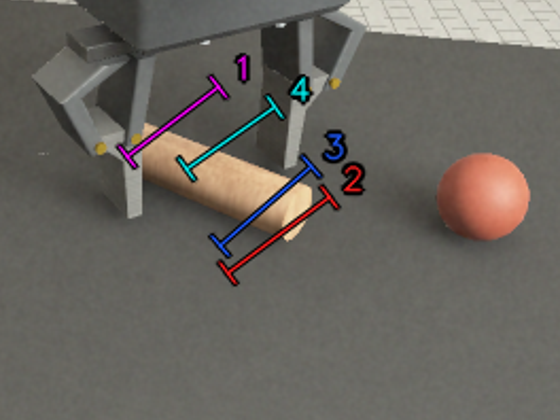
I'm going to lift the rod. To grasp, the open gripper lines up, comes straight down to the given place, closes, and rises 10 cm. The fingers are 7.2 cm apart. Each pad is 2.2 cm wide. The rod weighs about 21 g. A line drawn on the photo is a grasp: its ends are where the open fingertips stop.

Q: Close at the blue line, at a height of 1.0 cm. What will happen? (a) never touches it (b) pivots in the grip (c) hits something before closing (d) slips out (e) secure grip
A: e
